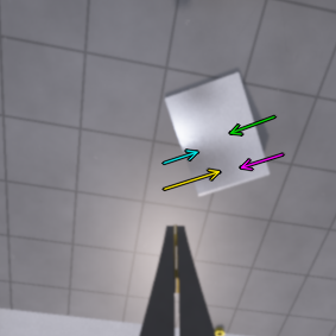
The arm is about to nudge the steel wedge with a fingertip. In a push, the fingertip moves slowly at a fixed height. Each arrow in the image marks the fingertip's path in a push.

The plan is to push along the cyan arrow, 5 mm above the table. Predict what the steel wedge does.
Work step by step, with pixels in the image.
The push goes from (163, 163) to (196, 152).
In the image, it goes mostly right.
The center of mass is at (220, 145).
The push's line passes through the center of mass.
Pushing right, through the center of mass, slides it with almost no turn.
Answer: It slides along with almost no turn.
